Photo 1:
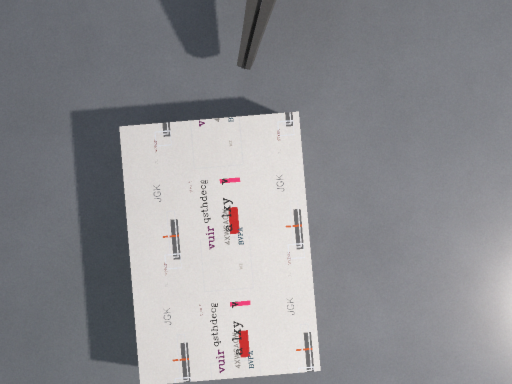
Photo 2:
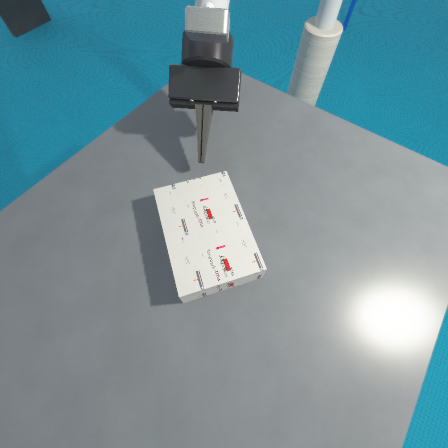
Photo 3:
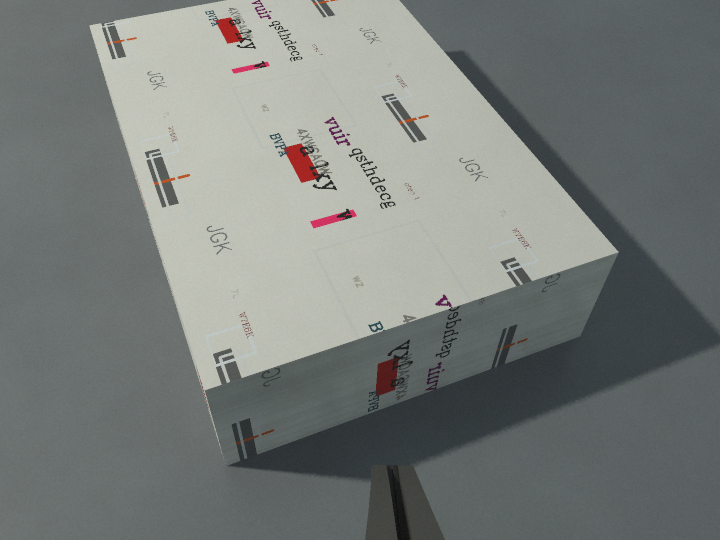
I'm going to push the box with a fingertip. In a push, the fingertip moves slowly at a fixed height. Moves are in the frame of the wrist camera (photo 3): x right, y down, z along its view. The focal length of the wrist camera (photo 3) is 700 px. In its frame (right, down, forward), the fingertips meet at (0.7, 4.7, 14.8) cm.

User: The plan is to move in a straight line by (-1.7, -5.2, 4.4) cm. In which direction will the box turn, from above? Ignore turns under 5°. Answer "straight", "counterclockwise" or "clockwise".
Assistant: straight

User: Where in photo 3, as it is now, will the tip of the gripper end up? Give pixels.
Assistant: (321, 249)
